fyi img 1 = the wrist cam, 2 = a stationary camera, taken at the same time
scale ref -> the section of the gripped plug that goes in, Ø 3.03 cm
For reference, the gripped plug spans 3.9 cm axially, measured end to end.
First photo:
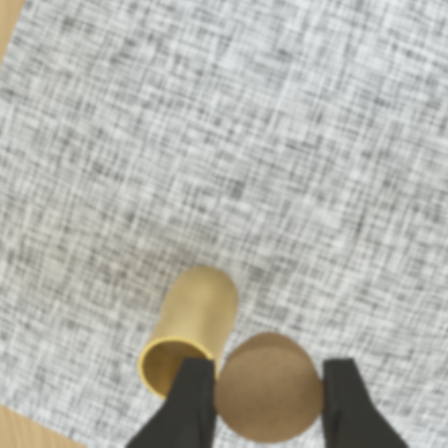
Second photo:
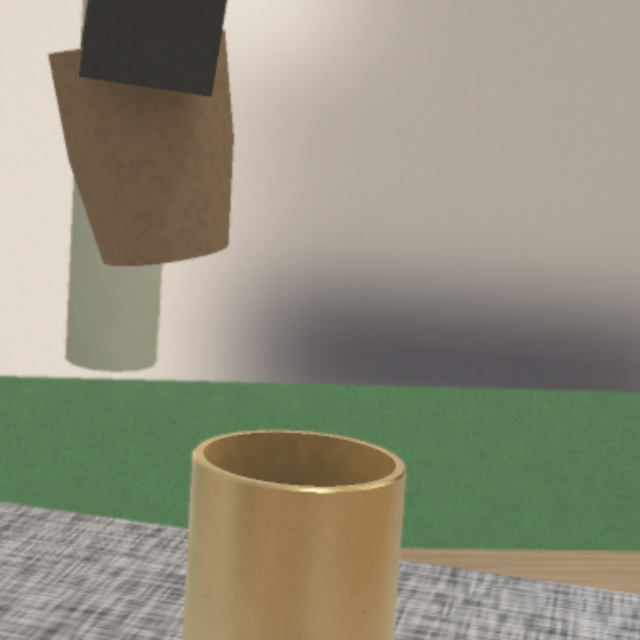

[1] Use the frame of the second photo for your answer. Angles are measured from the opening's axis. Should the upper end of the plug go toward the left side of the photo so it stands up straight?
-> No
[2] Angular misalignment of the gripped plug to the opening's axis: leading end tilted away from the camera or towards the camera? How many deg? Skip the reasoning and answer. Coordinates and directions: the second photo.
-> Away, 1°
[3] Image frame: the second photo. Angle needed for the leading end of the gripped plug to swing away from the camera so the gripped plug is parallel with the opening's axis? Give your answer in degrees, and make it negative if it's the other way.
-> -1
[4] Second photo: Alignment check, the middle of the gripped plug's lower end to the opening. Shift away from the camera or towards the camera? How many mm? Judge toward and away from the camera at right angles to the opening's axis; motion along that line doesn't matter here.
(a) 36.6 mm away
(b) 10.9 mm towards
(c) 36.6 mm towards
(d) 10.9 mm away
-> c
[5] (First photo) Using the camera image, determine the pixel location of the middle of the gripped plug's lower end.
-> [269, 361]
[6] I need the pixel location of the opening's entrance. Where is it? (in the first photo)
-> [177, 371]
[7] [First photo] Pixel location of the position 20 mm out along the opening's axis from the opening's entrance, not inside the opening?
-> [168, 394]
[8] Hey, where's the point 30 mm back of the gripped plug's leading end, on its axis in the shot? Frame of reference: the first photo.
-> [269, 387]
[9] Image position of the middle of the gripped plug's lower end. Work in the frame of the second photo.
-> [165, 253]
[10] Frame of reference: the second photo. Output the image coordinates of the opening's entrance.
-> [299, 457]
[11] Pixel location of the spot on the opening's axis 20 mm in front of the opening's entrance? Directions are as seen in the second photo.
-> [307, 336]
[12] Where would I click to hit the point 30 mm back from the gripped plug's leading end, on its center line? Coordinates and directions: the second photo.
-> [143, 90]
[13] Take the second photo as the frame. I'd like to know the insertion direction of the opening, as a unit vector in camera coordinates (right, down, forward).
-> [-0.05, 0.99, 0.14]
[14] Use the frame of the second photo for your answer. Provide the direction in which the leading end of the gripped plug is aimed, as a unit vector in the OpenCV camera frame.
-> [0.13, 0.98, 0.15]
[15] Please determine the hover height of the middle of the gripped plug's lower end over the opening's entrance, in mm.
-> 26.8 mm
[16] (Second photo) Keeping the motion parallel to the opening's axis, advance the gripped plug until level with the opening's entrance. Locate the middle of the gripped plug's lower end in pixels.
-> [158, 395]
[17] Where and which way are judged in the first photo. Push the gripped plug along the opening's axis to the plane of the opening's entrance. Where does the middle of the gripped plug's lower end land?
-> [270, 332]
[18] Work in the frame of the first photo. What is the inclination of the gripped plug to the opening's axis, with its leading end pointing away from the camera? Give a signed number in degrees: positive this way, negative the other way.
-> 10
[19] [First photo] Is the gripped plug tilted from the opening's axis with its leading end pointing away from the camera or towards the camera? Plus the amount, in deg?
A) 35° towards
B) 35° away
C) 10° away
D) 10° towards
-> C
